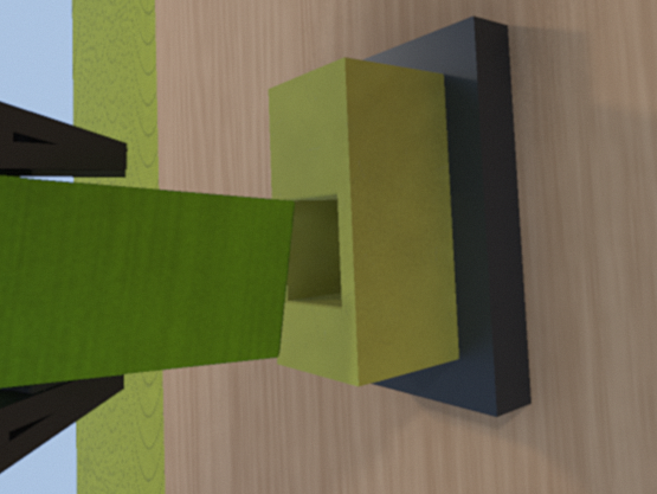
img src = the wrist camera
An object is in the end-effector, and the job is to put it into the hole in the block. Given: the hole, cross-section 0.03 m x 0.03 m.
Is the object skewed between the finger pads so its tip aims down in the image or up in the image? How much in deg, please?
Down, 6°
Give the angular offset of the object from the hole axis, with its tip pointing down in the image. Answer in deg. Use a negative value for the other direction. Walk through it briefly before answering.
Tip at (255, 269)
30 mm back along its center line: (72, 269)
If it were straight, that would be at (71, 288)
The difference has a component of 18.7 px up in the image
At about 6.41 px/mm, that's 18.7 / 6.41 = 2.9 mm
Its back end leans asin(2.9 / 30) = 6° that way, so its tip points down in the image
Answer: 6
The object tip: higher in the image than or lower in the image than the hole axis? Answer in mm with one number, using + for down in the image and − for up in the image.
3.1
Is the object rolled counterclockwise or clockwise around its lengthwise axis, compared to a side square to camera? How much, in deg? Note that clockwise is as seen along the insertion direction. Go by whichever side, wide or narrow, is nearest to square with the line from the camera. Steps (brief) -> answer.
Across its tip, its midline runs from (248, 337) to (262, 201)
Square to the camera, that would run from (251, 339) to (259, 201)
So it's rolled about 7° clockwise
Answer: Clockwise, 7°
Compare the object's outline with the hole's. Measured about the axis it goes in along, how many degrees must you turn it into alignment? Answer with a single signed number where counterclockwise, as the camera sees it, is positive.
+6 degrees
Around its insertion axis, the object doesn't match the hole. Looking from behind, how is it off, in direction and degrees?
Clockwise by 6°
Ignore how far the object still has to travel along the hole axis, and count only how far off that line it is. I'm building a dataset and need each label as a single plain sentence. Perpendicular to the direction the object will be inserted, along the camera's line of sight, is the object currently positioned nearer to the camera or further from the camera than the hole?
It is positioned nearer to the camera.
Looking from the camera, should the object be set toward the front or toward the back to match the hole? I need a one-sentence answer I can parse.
It should be set toward the back.
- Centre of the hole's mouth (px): (309, 250)
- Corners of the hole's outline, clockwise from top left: (282, 200), (336, 194), (341, 307), (286, 300)
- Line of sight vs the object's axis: 65°
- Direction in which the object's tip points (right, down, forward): [0.72, 0.11, 0.69]
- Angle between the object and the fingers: 31°
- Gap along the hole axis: 35.9 mm
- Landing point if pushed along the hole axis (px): (403, 254)
